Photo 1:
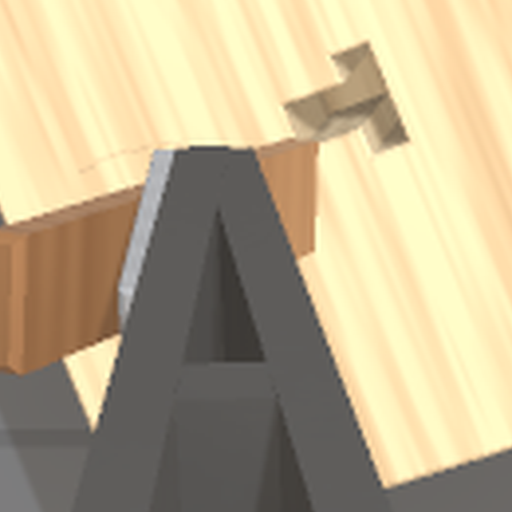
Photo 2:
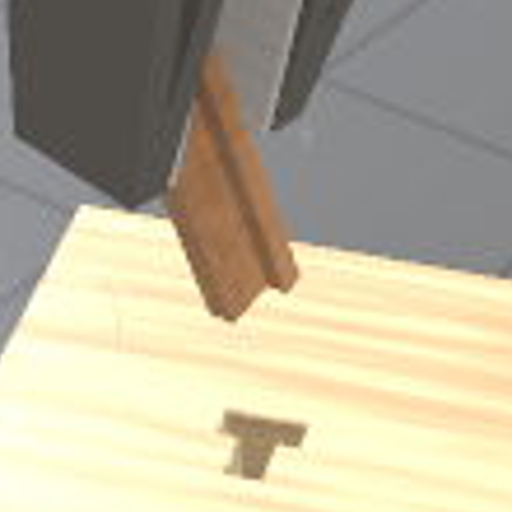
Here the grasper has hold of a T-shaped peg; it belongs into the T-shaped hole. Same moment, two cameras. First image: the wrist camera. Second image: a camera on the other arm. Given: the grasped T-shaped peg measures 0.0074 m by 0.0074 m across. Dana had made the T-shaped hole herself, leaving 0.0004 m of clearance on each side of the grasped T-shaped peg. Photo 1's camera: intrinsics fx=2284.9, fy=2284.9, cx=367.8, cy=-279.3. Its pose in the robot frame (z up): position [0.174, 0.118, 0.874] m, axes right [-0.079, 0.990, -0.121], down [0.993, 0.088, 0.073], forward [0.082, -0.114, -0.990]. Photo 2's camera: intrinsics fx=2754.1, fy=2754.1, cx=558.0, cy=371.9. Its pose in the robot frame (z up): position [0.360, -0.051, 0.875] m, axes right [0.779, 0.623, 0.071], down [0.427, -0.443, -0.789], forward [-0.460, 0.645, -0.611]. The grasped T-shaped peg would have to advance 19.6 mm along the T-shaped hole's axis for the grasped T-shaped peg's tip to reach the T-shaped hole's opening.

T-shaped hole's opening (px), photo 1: [338, 111]
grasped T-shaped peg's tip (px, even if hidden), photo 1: [270, 189]
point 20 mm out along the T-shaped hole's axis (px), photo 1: [271, 193]
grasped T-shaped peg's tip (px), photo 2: [247, 295]
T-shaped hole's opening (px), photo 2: [255, 446]
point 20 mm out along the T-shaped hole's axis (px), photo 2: [249, 291]
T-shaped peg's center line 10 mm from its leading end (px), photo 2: [218, 220]
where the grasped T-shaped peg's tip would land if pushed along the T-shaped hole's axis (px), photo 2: [253, 446]
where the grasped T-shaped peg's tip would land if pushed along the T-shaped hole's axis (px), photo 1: [336, 109]
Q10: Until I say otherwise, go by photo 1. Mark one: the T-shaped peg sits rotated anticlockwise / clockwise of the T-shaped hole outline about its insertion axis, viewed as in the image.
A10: clockwise
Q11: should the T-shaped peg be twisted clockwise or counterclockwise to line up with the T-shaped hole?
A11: counterclockwise
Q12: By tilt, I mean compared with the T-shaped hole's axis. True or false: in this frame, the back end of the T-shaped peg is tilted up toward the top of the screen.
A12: True
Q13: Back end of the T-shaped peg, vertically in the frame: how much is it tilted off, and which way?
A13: 8°, up
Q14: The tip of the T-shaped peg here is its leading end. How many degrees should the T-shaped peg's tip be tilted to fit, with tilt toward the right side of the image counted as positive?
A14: -12°
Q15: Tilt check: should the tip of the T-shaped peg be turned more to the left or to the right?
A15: left
